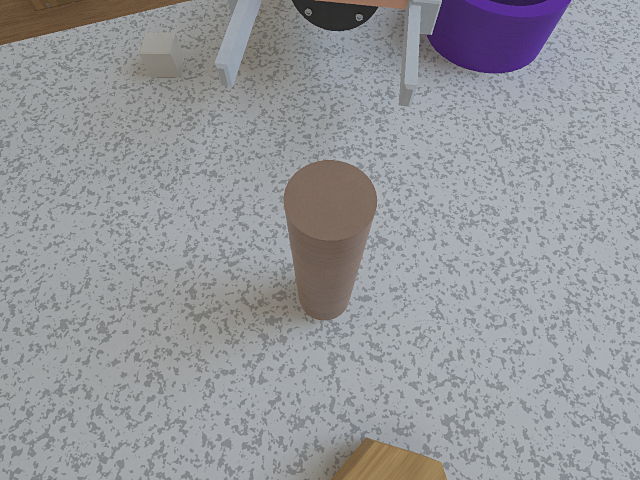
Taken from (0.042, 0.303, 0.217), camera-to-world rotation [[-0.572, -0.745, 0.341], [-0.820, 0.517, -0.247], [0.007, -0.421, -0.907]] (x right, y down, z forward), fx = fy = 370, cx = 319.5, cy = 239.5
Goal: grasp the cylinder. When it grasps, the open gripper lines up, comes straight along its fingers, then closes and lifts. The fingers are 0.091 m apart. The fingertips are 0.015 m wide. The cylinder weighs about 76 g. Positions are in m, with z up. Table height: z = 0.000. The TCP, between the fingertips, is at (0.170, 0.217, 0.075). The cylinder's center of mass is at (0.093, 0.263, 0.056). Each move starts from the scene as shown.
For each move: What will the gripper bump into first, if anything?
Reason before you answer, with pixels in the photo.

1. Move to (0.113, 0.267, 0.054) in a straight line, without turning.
Path of the gripper's tip: (314, 87) to (295, 235)
Height above the table: 0.075 m to 0.054 m
Nothing is in the way.
Answer: Nothing

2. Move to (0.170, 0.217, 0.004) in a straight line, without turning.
Path of the gripper's tip: (314, 87) to (314, 169)
Height above the table: 0.075 m to 0.004 m
After 0.045 m, the body of the gripper hits the table at (330, 82).
Answer: The table

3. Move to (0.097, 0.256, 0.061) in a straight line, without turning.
Path of the gripper's tip: (314, 87) to (334, 242)
Height above the table: 0.075 m to 0.061 m
Nothing is in the way.
Answer: Nothing

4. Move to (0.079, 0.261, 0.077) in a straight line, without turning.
Path of the gripper's tip: (314, 87) to (349, 265)
Height above the table: 0.075 m to 0.077 m
Nothing is in the way.
Answer: Nothing
